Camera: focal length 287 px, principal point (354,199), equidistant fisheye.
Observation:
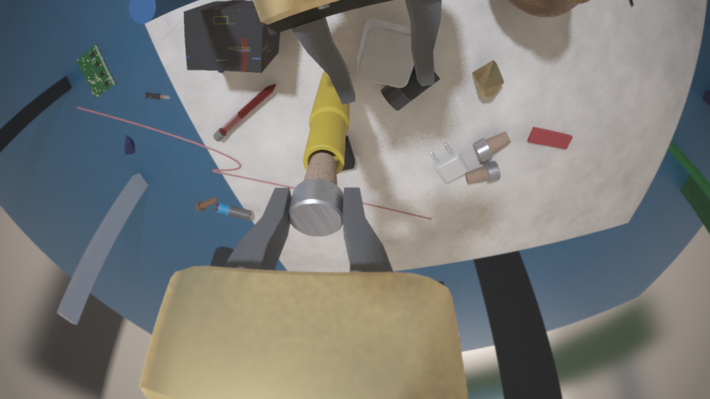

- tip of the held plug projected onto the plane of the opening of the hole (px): (324,154)
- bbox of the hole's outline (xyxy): [307, 149, 339, 175]
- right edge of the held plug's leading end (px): (335,164)
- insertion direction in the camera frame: [0.00, -0.70, 0.71]
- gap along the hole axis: 8 mm
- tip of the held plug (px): (323,163)
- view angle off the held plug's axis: 38.4 deg
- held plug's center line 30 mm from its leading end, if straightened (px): (317,203)
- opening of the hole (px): (323,162)

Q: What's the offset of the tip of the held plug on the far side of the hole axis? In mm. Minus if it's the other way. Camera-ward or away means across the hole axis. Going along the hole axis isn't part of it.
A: -6

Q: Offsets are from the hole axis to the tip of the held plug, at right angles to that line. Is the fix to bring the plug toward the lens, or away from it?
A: Away from the lens, 6 mm.
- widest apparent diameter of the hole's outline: 32 px
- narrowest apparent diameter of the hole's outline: 25 px
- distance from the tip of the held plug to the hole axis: 6 mm
